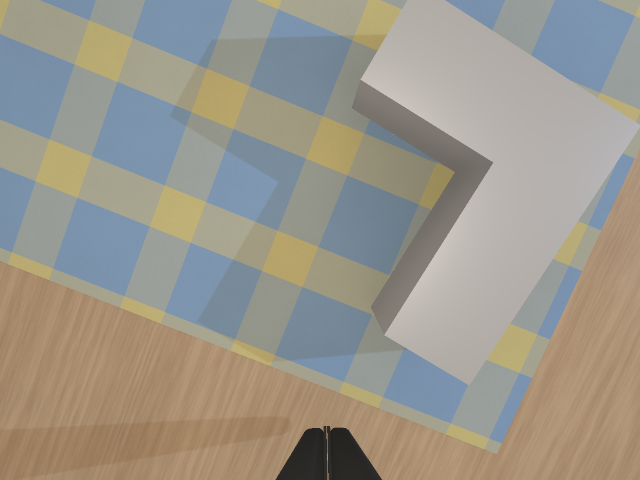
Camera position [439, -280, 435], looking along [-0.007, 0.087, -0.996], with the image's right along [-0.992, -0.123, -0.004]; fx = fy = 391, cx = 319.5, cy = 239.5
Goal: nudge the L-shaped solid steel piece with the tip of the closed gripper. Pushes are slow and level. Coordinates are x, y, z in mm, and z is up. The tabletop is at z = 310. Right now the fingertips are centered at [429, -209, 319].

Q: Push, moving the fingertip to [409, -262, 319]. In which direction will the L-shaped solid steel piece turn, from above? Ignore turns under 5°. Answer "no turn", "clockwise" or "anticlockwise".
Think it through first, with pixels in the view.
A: The push goes from [326, 435] to [411, 276].
In the view, it goes mostly up.
The center of mass is at [470, 184]. Projected to the push's height, it's at [464, 185].
The push's line passes through the center of mass.
Pushing up, through the center of mass, slides it with almost no turn.
Answer: no turn

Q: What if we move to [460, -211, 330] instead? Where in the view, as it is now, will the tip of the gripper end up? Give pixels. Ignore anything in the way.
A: [218, 440]

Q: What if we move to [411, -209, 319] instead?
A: [384, 442]
